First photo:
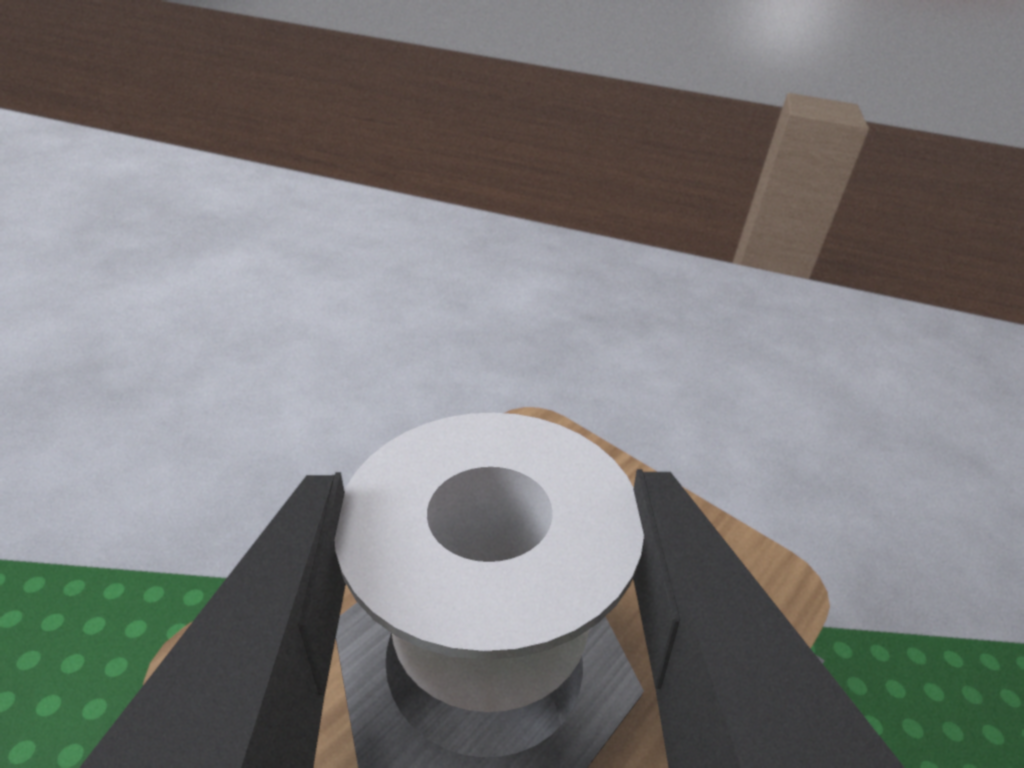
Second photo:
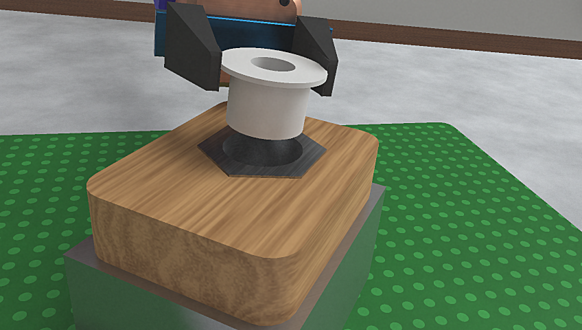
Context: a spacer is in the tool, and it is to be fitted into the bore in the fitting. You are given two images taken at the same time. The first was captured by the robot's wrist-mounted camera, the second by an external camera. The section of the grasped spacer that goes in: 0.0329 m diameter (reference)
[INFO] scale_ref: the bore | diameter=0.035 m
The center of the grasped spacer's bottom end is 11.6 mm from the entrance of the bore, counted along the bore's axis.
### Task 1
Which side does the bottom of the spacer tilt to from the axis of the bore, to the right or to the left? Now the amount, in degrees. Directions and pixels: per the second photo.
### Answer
Left, 5°
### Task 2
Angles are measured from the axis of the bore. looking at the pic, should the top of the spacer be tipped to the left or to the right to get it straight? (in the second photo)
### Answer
left
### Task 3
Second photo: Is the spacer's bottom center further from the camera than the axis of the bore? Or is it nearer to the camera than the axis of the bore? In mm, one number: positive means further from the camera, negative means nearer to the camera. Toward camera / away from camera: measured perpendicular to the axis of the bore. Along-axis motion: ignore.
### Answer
0
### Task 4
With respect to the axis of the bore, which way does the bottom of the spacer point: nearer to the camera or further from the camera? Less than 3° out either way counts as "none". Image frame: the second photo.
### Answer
none
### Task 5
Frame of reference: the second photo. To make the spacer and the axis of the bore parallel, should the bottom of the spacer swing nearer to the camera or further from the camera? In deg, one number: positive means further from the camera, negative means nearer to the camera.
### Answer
1
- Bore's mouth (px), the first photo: (485, 655)
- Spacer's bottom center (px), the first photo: (490, 615)
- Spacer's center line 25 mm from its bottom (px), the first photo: (489, 514)
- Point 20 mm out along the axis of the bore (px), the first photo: (494, 585)
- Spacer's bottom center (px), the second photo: (264, 122)
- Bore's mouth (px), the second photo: (263, 147)
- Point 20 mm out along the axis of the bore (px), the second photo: (265, 104)
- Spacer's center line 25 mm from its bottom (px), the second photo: (272, 65)
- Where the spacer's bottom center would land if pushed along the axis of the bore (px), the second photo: (263, 147)
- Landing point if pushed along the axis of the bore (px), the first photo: (485, 654)
